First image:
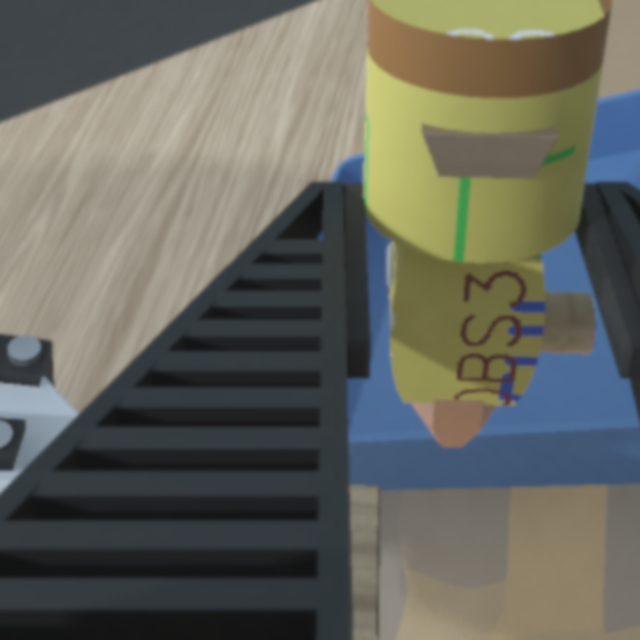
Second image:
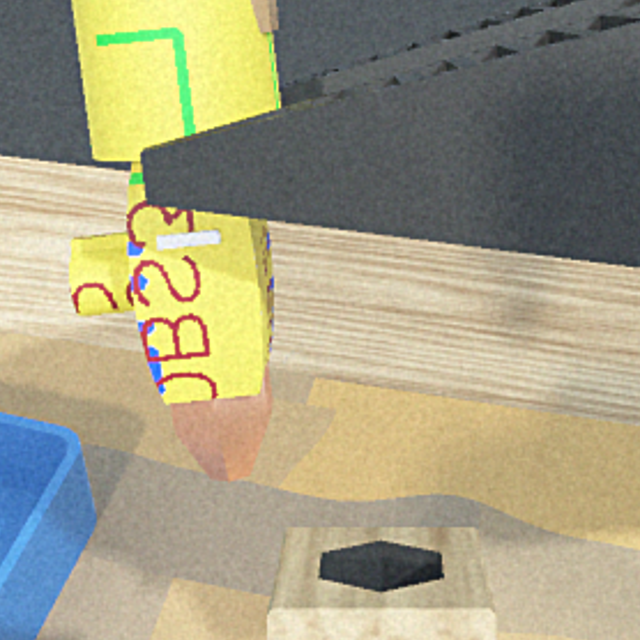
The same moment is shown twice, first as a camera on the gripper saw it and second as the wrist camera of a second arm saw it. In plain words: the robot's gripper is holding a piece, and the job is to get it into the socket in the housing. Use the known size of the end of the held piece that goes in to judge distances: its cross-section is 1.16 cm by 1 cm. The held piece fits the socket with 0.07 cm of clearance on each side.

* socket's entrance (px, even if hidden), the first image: (289, 550)
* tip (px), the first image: (451, 434)
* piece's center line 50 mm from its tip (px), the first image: (480, 94)
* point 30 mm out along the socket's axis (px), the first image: (297, 389)
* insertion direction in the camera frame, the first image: [-0.05, 0.77, 0.63]
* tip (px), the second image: (231, 473)
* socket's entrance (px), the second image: (381, 565)
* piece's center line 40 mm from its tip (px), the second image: (184, 104)
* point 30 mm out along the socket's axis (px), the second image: (381, 246)
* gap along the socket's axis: 2.7 mm
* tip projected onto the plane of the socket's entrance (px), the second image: (231, 498)
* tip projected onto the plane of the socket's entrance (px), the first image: (448, 447)
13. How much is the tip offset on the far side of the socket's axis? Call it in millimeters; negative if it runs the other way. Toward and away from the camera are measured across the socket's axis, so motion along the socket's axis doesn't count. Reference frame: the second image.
20.4
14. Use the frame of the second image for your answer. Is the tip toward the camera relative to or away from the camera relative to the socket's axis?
away
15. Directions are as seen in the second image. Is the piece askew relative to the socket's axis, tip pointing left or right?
right
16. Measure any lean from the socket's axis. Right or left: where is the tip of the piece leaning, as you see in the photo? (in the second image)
right
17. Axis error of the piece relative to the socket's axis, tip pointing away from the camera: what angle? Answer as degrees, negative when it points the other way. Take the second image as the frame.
3
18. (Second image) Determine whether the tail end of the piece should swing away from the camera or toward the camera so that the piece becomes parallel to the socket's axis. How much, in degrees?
away, 3°
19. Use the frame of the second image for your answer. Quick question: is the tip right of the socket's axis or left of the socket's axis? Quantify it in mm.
left, 14.9 mm
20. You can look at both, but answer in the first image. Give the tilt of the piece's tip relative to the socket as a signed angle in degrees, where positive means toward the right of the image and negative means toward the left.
+4°
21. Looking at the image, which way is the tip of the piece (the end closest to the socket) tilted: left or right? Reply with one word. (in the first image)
right
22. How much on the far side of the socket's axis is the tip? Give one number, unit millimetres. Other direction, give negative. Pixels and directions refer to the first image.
18.0
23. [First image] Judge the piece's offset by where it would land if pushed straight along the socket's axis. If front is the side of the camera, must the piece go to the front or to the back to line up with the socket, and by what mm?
To the front, 18.0 mm.
